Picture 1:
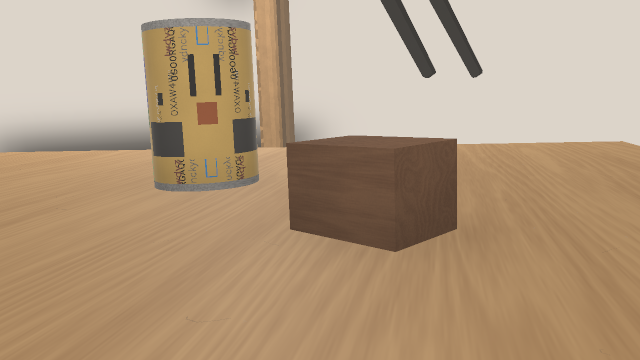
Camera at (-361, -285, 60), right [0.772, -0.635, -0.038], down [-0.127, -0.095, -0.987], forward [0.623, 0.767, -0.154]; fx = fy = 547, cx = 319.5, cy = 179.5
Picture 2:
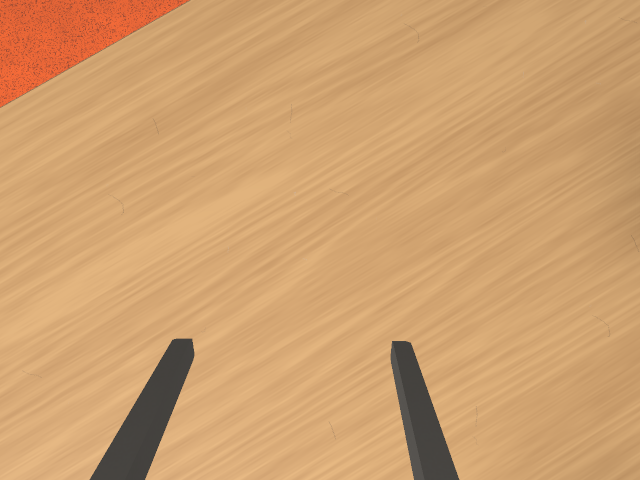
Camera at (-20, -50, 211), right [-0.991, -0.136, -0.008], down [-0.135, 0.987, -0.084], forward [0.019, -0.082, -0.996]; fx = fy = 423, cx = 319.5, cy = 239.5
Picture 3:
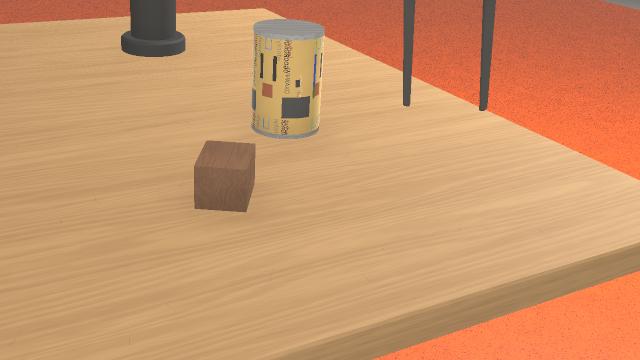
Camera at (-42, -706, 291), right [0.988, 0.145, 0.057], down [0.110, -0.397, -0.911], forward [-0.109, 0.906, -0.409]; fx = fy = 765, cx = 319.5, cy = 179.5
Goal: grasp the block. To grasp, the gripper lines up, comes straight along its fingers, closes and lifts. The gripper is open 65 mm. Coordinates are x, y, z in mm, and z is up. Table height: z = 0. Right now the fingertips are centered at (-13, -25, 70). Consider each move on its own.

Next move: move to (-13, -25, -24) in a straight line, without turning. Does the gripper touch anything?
Yes

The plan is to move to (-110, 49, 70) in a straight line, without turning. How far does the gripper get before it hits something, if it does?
About 107 mm

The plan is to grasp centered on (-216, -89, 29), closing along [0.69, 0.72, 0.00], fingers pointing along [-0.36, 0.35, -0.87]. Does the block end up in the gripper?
No.

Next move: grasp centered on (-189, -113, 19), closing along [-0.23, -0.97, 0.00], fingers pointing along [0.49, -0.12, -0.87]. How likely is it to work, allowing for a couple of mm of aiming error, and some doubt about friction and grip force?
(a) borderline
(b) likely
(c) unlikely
c

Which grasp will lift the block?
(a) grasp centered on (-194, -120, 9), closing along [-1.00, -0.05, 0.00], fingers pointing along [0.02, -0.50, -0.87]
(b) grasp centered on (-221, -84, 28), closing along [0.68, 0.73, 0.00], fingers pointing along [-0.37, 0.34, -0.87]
(a)

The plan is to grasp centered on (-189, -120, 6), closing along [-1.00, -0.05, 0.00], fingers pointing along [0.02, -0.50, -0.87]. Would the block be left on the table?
No
